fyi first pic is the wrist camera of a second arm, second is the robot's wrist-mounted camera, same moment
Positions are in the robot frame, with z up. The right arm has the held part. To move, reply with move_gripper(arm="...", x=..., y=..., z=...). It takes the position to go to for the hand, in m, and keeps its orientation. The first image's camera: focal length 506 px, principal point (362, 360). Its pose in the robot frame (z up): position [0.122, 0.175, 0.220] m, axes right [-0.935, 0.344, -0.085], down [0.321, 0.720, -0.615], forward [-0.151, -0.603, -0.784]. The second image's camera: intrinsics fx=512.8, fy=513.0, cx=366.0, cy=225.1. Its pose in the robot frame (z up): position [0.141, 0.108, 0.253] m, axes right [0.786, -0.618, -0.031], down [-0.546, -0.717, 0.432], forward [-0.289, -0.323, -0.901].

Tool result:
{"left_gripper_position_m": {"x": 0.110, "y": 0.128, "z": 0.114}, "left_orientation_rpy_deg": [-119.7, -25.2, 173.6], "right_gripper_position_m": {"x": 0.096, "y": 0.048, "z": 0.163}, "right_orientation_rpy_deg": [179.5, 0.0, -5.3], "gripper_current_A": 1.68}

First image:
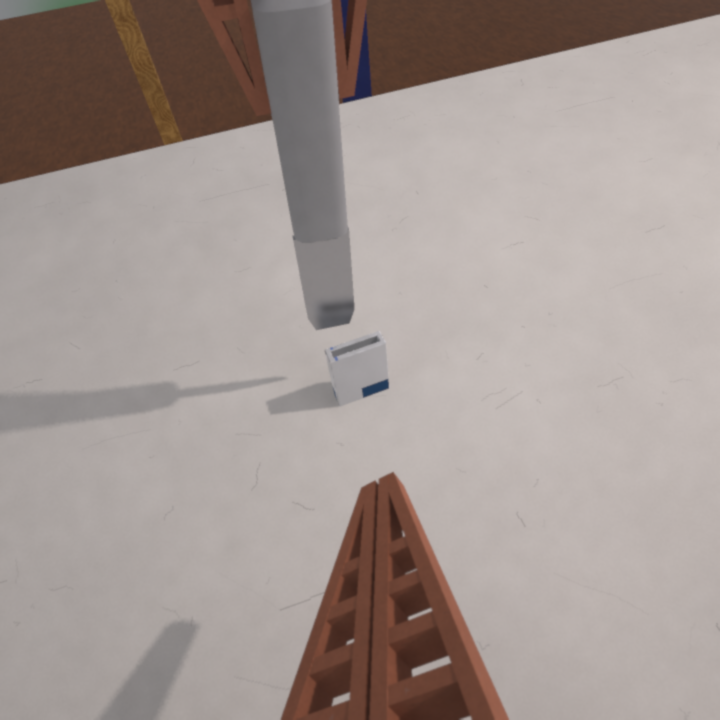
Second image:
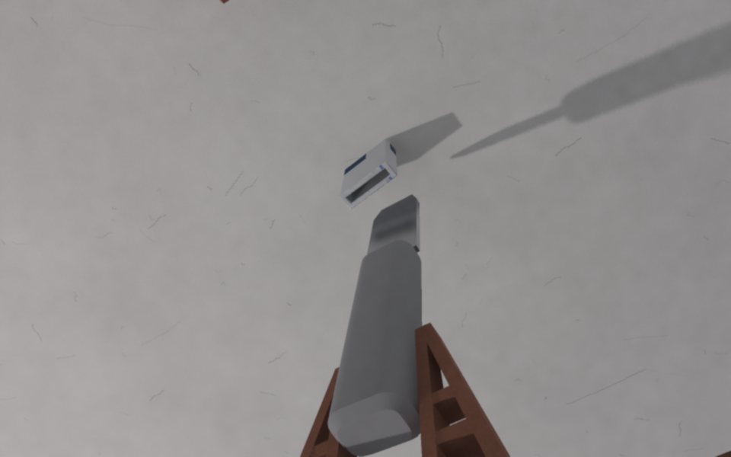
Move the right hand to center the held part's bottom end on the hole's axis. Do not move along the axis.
move_gripper(arm="right", x=0.091, y=0.059, z=0.163)
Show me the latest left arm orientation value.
[-119.7, -25.2, 173.6]
